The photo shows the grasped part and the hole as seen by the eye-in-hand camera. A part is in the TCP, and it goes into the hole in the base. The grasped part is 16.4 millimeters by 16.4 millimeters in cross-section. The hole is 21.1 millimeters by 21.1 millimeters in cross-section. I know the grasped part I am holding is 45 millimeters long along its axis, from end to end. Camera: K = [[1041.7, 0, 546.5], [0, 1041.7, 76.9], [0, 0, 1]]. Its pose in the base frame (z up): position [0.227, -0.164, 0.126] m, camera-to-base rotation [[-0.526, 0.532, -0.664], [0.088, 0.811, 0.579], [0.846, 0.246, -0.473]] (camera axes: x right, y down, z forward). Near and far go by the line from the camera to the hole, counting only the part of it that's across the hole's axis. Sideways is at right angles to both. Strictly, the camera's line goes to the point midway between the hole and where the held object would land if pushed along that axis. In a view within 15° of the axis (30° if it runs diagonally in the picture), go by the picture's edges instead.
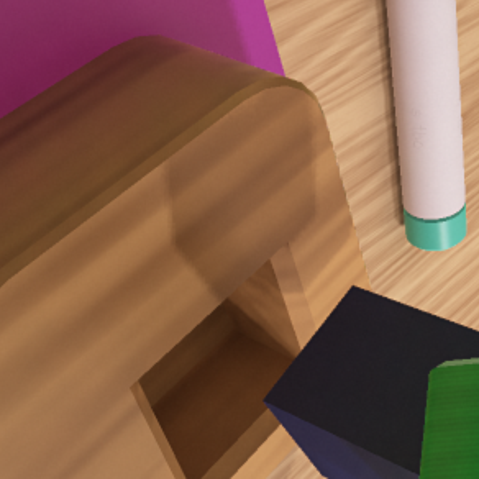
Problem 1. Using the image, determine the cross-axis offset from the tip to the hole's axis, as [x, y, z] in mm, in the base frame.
[3.9, 3.1, 0.0]
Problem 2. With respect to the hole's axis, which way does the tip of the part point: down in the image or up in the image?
down
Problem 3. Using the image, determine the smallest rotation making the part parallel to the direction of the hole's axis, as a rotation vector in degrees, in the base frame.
[-6, 0, 0]
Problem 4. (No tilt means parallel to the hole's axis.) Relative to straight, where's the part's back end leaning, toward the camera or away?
It's leaning toward the camera.
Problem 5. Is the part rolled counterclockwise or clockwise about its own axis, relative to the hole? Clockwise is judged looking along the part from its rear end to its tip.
counterclockwise
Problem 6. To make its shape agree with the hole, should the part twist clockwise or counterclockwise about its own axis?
clockwise
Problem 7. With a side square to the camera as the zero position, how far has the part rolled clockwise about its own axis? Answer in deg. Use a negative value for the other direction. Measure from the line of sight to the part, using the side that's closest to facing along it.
20
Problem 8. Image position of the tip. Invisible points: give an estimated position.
[336, 380]
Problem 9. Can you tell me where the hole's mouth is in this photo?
[241, 378]
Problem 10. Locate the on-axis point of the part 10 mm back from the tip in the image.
[400, 408]
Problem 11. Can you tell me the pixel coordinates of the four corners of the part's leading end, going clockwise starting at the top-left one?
[351, 284], [400, 363], [320, 475], [261, 400]
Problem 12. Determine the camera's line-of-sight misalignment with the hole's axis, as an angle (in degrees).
53
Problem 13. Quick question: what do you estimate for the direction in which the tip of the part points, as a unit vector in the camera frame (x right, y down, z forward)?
[-0.83, -0.16, 0.54]
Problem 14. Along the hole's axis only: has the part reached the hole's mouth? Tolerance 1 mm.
no
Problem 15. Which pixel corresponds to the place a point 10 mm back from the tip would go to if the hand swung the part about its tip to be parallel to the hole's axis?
[402, 413]
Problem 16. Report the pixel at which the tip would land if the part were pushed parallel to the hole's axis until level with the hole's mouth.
[257, 339]
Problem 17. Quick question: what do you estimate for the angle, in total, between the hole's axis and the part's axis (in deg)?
6
